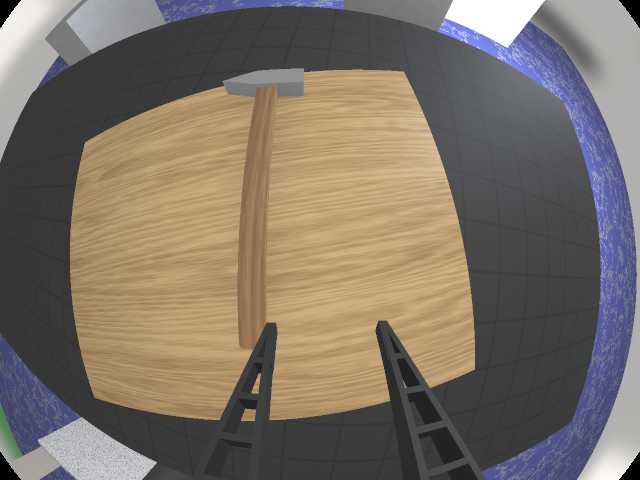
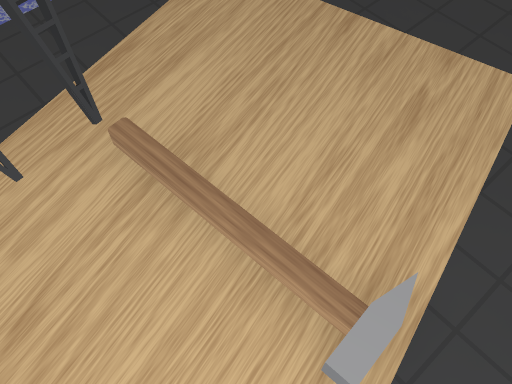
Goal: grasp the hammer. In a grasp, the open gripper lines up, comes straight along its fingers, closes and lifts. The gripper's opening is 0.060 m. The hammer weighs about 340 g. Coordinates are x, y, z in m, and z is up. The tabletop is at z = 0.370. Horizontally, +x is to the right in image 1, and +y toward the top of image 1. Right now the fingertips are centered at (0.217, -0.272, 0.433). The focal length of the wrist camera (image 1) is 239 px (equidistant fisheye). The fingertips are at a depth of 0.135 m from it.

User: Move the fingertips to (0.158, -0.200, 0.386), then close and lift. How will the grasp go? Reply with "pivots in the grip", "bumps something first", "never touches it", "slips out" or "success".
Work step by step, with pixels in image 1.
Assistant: Open fingertips: (217, 224) and (287, 224)
Their height above the table: 0.016 m
Way in: clear.
The fingers overlap it by 0.006 m from their tips.
Width at the pads: 0.020 m
Once gripped, the pads press on it head-on.
Weight: about 340 g
Center of mass: (268, 97)
That's more twist than the pads can resist.
Answer: pivots in the grip

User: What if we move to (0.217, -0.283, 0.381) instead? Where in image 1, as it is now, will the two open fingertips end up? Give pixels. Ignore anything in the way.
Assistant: (285, 327) and (359, 326)

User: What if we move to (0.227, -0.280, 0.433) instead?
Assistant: (293, 339) and (391, 336)

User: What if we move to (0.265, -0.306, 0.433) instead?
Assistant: (355, 378) and (440, 366)
